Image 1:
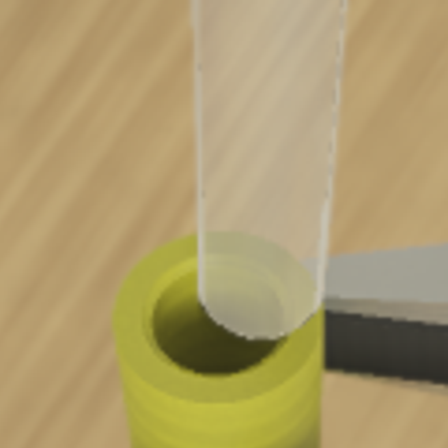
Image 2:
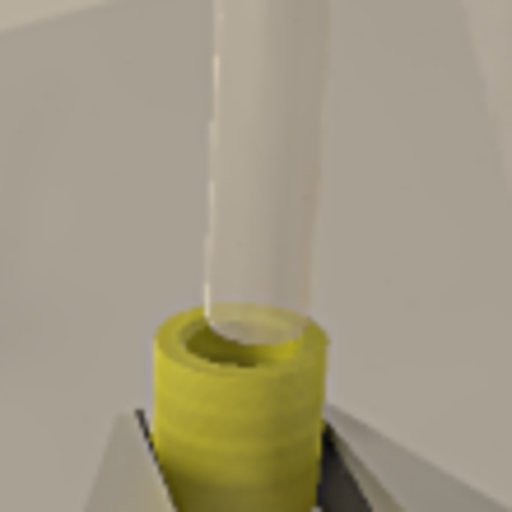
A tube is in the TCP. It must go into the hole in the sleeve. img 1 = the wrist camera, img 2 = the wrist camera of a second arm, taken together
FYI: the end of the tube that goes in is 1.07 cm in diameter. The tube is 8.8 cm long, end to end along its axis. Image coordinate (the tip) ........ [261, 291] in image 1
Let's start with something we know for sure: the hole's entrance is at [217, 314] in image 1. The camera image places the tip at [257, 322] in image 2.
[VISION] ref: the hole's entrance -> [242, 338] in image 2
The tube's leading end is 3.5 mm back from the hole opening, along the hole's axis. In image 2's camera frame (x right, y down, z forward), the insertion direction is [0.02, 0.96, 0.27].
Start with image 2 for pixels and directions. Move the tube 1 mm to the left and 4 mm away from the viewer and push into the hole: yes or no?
Yes. It's already straight, so go ahead.
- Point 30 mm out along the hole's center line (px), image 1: [201, 80]
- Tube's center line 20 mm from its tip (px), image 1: [265, 139]
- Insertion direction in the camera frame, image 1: [0.00, 0.59, 0.81]
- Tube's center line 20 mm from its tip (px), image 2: [268, 135]
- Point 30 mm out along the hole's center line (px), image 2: [252, 58]
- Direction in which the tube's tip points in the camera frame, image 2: [0.01, 0.95, 0.31]
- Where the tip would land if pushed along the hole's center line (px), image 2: [255, 353]
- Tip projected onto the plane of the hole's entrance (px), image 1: [261, 315]
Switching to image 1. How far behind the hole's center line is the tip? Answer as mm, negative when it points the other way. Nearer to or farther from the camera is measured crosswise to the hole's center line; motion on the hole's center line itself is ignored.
0
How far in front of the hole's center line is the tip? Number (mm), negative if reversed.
0
